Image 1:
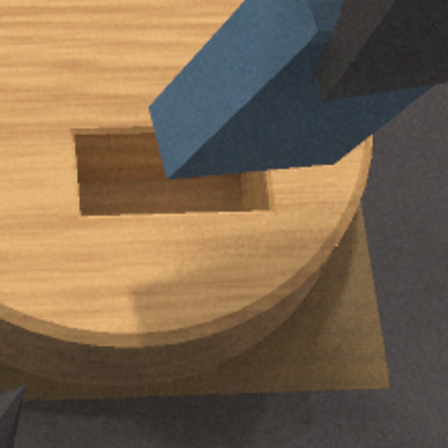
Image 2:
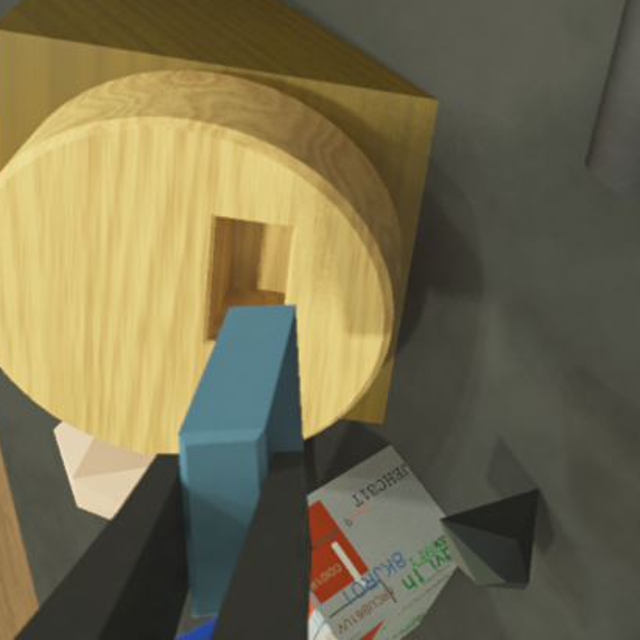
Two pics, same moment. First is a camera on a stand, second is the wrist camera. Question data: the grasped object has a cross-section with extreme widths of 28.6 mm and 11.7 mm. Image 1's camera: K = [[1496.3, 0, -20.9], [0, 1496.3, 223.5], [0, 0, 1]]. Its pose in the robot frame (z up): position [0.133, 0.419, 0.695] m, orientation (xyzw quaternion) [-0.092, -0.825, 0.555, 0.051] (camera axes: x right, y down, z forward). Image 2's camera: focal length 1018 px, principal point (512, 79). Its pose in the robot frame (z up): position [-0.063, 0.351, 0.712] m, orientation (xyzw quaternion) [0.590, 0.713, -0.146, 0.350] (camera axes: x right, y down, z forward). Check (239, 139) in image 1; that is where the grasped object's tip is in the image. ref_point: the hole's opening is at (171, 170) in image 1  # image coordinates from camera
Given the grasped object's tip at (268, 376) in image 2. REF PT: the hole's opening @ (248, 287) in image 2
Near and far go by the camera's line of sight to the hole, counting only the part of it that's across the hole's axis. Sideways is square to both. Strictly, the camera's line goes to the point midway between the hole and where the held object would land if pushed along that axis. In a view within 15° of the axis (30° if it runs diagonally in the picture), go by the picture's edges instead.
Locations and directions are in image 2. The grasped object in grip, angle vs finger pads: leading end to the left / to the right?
Left
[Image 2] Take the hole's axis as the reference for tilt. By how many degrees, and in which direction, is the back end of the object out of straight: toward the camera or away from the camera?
16°, toward the camera
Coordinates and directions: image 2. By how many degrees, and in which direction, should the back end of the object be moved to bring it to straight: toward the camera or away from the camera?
16°, away from the camera
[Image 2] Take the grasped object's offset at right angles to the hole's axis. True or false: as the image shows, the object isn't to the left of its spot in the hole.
True
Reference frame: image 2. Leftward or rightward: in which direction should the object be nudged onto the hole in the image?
Leftward
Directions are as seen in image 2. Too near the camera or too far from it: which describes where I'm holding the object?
Too near the camera.
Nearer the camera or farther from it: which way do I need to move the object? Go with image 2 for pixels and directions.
Farther from it.
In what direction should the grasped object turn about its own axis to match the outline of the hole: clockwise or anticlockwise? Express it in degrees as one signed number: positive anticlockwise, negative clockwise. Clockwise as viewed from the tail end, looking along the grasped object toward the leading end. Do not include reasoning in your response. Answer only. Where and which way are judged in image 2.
-10
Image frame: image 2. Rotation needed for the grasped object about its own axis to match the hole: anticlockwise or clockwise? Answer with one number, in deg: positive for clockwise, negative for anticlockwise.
+10
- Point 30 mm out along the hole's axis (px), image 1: (197, 84)
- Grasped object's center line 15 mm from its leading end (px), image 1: (285, 96)
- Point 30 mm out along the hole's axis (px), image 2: (211, 388)
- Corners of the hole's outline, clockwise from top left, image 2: (215, 218), (292, 229), (279, 352), (206, 342)
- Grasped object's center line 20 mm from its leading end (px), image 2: (252, 434)
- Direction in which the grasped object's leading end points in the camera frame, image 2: [-0.11, -0.19, 0.98]
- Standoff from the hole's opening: 30.7 mm
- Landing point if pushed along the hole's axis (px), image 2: (298, 274)
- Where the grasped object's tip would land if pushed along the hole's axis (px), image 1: (208, 222)
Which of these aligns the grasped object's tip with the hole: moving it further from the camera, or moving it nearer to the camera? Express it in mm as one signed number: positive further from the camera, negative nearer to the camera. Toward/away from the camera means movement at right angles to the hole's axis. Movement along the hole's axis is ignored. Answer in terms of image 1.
+7.3
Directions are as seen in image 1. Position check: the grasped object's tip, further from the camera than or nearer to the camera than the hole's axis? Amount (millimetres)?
7.3 mm nearer
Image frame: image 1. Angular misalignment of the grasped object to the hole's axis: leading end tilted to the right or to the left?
Left
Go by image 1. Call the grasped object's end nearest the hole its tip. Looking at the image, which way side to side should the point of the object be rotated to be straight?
Right
